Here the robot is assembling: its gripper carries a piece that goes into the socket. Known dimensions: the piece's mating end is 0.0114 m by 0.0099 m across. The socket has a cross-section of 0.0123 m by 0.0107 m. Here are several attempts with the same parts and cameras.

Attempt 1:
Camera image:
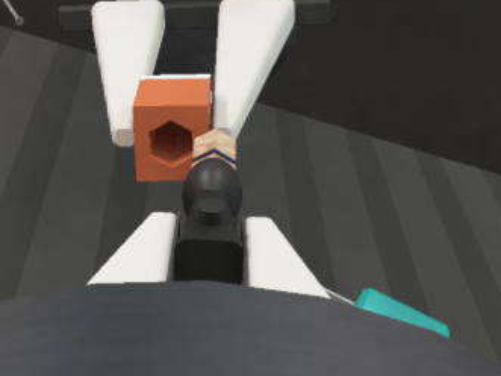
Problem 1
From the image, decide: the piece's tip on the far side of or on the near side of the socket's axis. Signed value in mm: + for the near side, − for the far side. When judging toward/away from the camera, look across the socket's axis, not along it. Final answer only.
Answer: 1.5
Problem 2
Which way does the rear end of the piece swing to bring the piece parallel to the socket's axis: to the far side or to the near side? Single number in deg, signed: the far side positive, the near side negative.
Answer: 0
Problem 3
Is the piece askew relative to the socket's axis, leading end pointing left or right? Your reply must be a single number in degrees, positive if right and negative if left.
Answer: 0
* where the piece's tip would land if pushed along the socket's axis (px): [214, 142]
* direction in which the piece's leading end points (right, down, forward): [0.11, -0.49, 0.87]

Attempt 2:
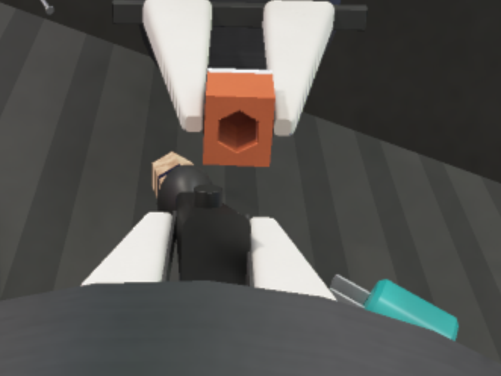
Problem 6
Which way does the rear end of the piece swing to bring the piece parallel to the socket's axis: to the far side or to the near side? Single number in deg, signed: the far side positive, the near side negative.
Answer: 11
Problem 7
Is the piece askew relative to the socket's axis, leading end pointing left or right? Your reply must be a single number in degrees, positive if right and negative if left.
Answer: -11
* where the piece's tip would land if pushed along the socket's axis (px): [178, 128]
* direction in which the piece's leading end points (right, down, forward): [-0.08, -0.33, 0.94]

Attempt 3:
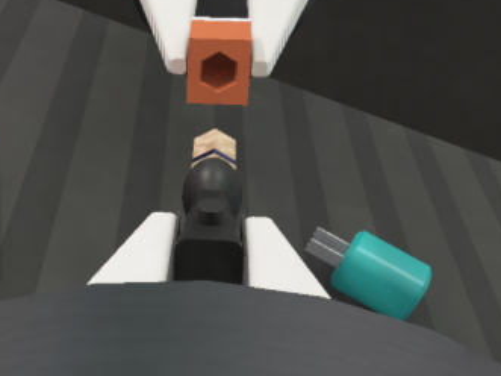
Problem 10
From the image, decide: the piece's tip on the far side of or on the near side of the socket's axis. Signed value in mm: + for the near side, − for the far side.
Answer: 0.0
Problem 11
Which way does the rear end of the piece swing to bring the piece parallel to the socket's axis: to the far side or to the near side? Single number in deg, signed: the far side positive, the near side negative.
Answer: 0
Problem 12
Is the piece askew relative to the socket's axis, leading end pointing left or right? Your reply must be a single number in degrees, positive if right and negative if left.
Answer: 0
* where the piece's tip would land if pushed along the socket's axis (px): [218, 72]
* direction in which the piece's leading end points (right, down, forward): [0.11, -0.49, 0.87]

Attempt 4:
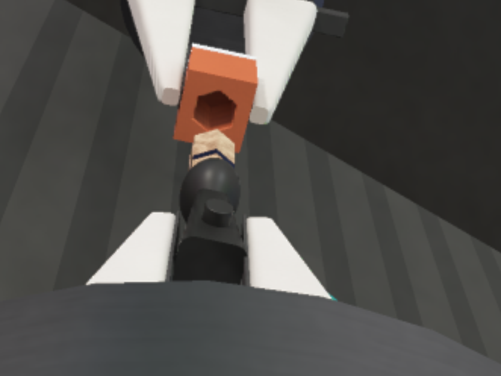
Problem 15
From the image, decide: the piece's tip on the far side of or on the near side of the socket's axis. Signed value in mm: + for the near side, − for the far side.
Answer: 0.1
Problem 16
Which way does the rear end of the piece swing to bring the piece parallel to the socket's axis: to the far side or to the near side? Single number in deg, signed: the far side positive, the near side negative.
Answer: 0
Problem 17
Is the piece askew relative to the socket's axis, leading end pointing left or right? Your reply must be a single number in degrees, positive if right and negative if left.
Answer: 0
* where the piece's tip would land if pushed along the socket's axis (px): [214, 111]
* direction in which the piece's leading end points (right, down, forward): [0.11, -0.49, 0.87]

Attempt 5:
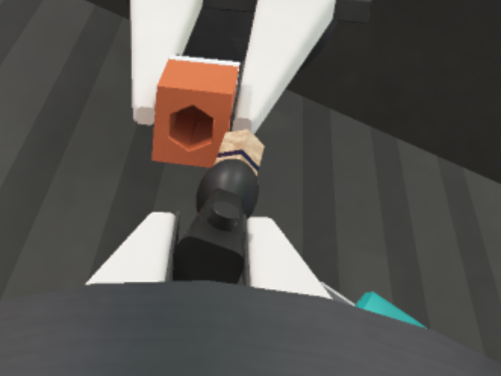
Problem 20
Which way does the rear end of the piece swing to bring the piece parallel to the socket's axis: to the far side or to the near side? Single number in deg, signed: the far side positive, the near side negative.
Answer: 0
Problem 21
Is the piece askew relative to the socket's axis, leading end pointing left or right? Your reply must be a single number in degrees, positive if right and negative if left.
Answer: 3
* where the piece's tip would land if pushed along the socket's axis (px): [242, 139]
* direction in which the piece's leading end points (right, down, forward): [0.24, -0.49, 0.84]
